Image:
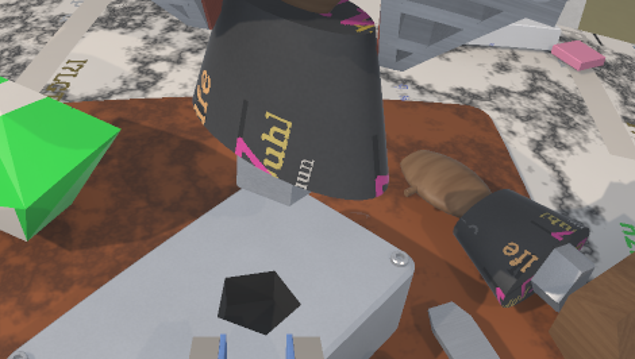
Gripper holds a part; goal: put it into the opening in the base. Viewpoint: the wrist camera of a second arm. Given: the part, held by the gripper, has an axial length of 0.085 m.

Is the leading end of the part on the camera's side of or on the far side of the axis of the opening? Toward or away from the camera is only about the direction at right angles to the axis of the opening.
Far side
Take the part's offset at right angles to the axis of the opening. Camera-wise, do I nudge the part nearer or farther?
nearer
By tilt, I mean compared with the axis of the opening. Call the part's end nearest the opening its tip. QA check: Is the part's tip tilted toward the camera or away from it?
The tip is tilted 2° away from the camera.
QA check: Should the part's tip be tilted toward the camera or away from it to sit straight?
The tip should be tilted 2° toward the camera.
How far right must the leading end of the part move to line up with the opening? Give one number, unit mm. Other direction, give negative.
-5.2
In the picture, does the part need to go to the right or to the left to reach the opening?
It needs to go to the left.
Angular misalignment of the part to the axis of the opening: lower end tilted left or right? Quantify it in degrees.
Left, 2°
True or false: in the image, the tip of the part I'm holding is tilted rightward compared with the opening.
False
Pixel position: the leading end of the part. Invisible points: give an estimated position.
[280, 175]
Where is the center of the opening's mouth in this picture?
[256, 300]
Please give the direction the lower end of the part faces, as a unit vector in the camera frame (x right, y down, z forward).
[-0.04, 0.59, 0.81]
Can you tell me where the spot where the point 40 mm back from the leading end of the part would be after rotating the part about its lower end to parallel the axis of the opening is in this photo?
[287, 24]
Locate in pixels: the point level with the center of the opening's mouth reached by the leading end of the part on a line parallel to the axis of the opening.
[275, 282]
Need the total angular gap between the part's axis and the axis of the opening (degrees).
3°
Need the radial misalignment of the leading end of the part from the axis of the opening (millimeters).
8.5 mm
